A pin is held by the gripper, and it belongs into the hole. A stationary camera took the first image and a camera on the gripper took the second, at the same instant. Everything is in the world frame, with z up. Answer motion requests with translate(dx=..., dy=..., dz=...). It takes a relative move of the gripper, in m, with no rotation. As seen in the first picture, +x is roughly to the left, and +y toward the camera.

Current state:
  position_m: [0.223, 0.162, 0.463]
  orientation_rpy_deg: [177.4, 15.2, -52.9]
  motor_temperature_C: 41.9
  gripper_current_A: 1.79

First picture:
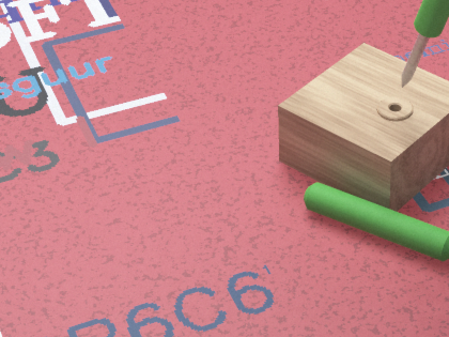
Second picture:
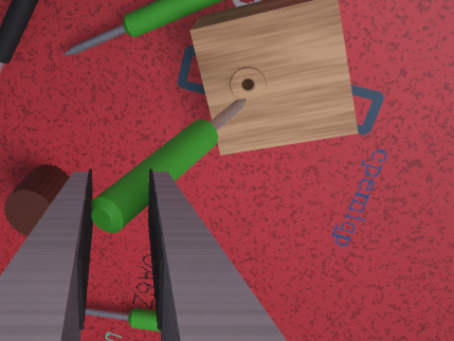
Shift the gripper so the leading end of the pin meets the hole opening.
translate(dx=0.002, dy=0.002, dz=-0.007)

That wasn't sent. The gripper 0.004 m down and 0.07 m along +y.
translate(dx=0.000, dy=0.070, dz=-0.004)
